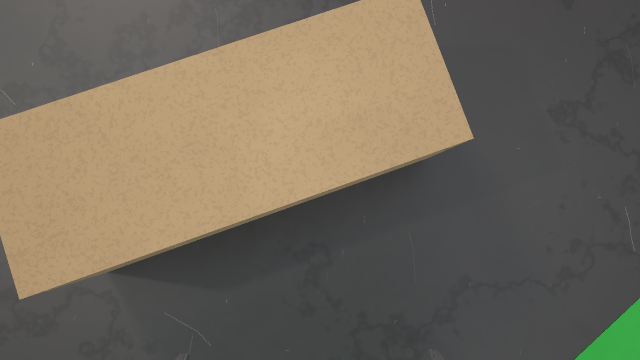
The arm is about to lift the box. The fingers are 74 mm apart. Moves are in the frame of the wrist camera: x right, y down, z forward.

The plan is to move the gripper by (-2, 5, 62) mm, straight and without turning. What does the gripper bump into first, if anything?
Nothing

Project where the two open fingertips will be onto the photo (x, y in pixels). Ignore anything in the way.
(230, 305) and (387, 303)

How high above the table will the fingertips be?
17 mm

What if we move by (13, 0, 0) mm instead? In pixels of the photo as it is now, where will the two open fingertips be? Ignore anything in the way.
(231, 356) and (469, 352)

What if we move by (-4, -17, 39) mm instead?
(212, 271) and (392, 270)

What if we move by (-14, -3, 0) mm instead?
(143, 347) and (382, 343)

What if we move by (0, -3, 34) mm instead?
(218, 310) and (404, 307)

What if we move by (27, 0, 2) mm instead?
(279, 353) and (512, 349)

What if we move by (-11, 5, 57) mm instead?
(208, 310) and (369, 308)
